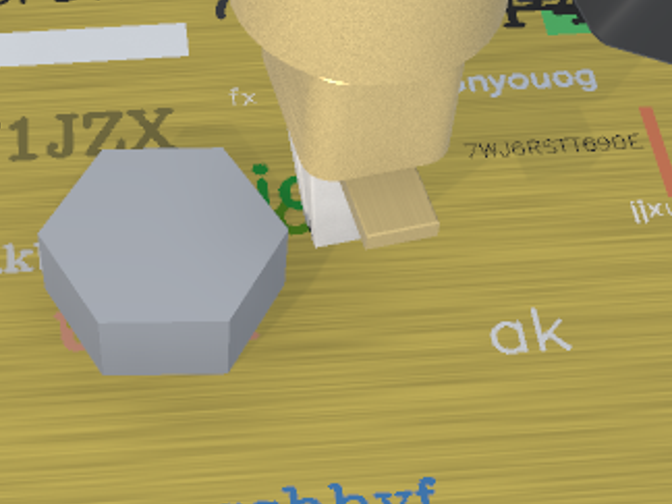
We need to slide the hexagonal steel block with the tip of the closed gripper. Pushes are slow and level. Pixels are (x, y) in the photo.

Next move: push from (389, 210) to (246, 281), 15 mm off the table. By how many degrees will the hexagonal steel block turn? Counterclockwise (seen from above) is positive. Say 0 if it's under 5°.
-18
